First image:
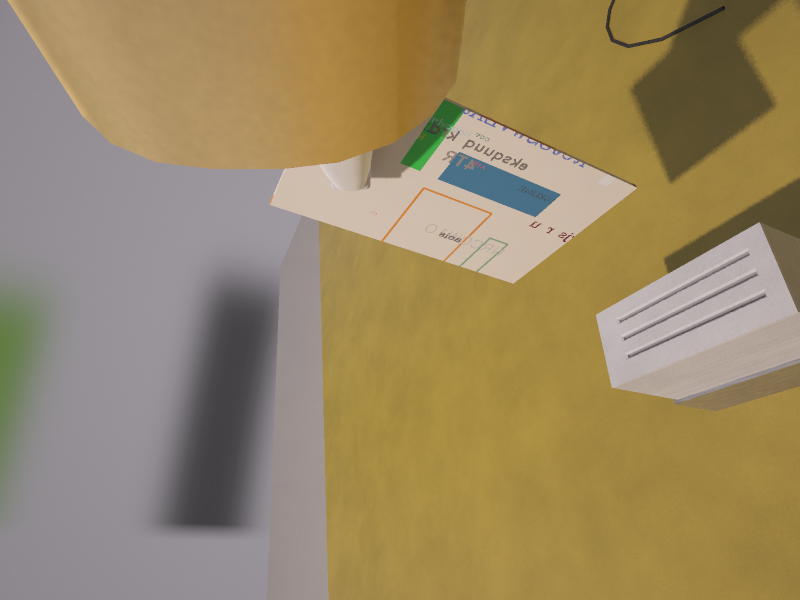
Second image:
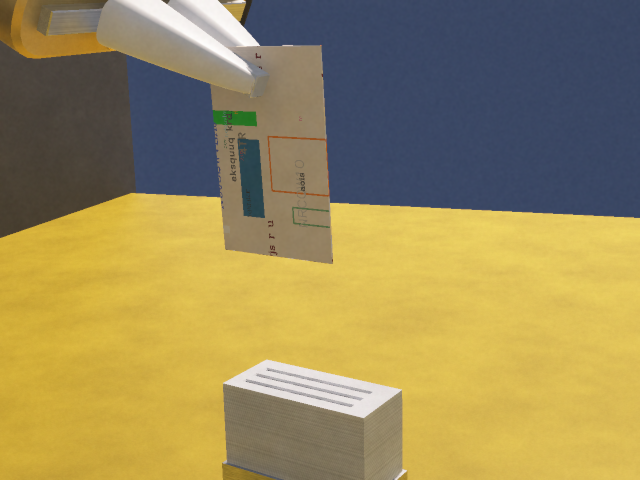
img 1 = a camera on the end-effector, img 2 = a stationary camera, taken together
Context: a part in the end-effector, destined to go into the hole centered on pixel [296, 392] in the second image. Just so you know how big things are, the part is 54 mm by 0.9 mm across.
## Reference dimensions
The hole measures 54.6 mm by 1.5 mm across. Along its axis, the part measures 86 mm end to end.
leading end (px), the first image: [567, 240]
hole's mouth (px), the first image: [675, 290]
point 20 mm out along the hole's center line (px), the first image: [636, 278]
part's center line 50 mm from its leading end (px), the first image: [425, 187]
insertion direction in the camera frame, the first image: [0.89, 0.20, 0.40]
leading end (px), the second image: [277, 256]
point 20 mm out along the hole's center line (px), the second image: [294, 348]
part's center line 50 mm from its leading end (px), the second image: [268, 137]
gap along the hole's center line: 58.7 mm
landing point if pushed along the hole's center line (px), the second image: [282, 388]
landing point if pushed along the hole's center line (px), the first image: [695, 282]
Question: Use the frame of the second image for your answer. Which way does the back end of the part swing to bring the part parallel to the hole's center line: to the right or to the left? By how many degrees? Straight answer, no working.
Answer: right, 2 deg
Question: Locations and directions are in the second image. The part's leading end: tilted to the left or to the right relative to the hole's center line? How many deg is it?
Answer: right, 2 deg
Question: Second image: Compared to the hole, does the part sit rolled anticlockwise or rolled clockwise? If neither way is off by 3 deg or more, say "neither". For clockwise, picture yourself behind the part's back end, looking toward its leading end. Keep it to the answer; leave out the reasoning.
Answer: neither
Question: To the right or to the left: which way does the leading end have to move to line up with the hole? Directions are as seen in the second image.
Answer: right
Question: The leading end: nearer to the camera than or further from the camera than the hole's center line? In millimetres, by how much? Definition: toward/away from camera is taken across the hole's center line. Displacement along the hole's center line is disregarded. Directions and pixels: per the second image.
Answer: further, 5.2 mm
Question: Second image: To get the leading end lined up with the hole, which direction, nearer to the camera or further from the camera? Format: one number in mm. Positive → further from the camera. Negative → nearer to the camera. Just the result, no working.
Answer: -5.2
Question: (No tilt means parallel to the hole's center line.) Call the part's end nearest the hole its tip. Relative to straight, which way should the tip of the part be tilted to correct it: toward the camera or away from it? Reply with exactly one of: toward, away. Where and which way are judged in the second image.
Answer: toward
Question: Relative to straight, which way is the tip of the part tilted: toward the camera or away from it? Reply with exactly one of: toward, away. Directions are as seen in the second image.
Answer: away
